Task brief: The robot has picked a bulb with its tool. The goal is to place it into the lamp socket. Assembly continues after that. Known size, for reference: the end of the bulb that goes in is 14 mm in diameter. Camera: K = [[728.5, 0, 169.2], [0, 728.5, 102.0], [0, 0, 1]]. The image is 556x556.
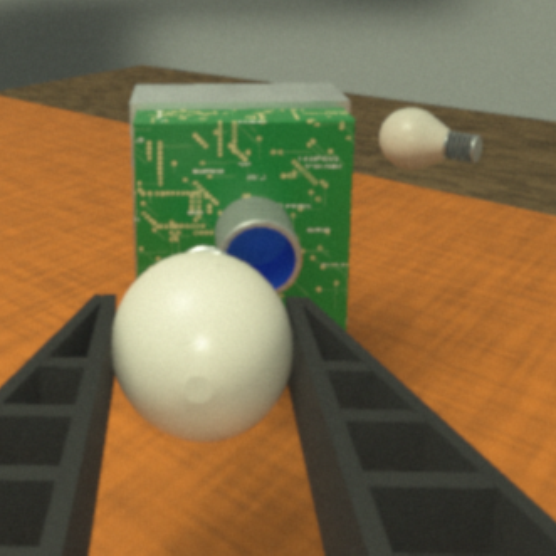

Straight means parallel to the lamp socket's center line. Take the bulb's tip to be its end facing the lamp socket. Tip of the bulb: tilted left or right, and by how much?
Right by 2°
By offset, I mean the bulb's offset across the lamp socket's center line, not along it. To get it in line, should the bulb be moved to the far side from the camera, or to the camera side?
To the camera side, 0.7 mm.
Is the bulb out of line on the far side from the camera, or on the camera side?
On the far side from the camera, 0.7 mm.
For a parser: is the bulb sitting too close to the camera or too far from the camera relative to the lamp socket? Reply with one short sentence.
It is too far from the camera.
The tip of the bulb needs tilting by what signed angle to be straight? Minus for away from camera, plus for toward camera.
+6°
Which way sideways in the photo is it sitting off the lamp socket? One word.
left
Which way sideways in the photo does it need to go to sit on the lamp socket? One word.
right
